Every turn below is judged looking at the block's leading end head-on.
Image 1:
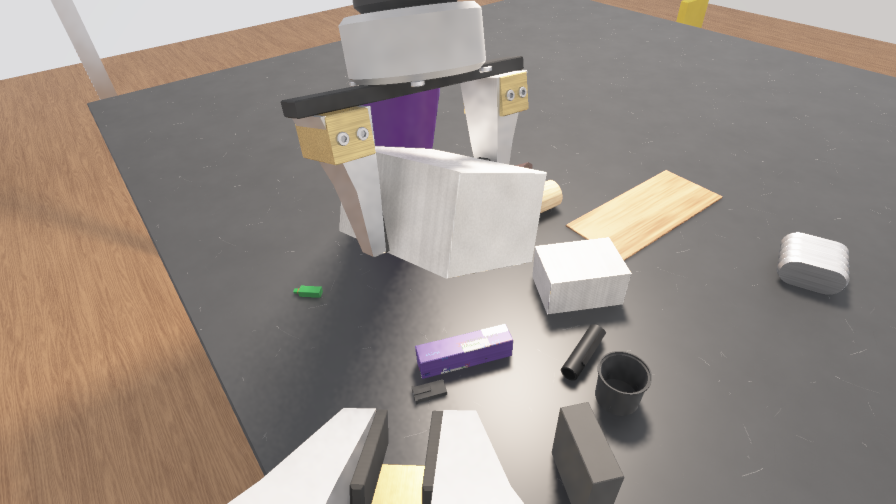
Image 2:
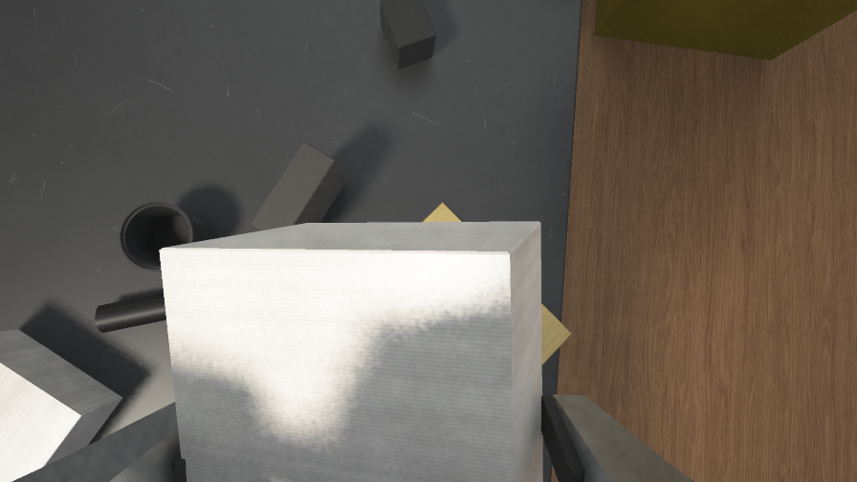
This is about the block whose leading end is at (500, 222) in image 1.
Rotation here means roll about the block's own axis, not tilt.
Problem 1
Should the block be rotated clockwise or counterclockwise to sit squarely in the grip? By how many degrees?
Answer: counterclockwise, 16°

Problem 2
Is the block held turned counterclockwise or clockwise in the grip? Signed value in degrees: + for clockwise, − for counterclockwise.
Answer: 16
